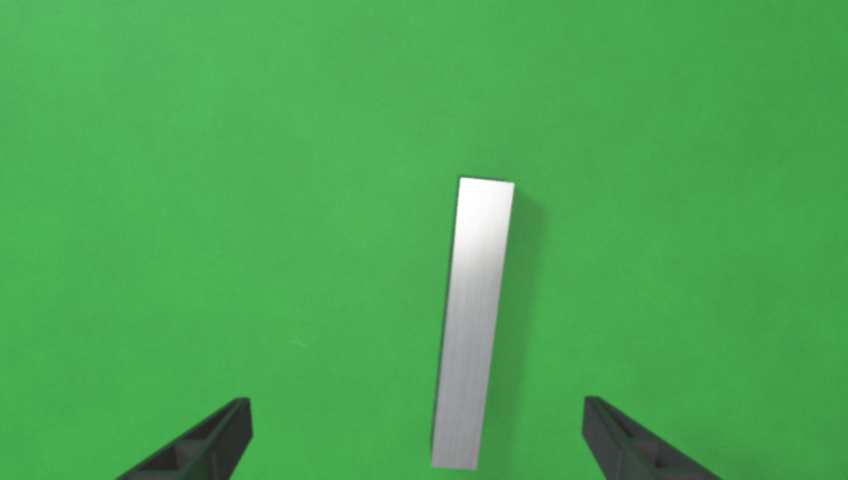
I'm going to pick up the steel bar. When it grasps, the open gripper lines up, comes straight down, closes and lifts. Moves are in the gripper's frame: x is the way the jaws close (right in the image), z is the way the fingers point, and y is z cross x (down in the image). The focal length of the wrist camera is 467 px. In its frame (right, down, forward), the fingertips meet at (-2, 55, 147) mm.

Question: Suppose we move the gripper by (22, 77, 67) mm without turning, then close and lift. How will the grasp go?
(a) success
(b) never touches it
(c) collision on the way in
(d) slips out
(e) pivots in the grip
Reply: b
